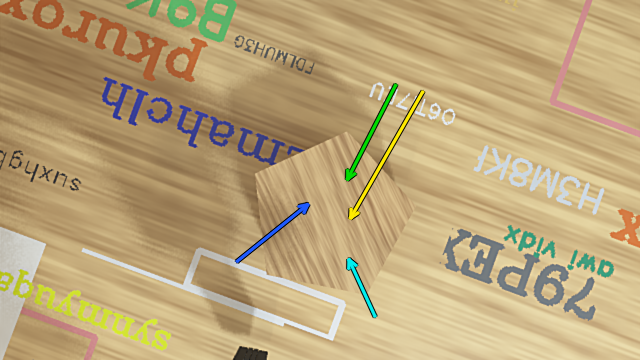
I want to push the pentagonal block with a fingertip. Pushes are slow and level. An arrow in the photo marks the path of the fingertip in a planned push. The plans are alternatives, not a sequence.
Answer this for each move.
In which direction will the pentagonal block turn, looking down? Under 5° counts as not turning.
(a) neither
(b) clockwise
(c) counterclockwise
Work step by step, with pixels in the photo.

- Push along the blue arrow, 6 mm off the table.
Center of mass: (329, 213)
Path: (237, 261) to (307, 204)
Looking along the push, its line passes 9 mm left of the center of mass.
Pushing on the left turns it clockwise.
Answer: b

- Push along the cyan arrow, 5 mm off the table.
Center of mass: (329, 213)
Path: (374, 316) to (349, 259)
Looking along the push, its line passes 1 mm left of the center of mass.
That leaves almost no lever to turn it.
Answer: a
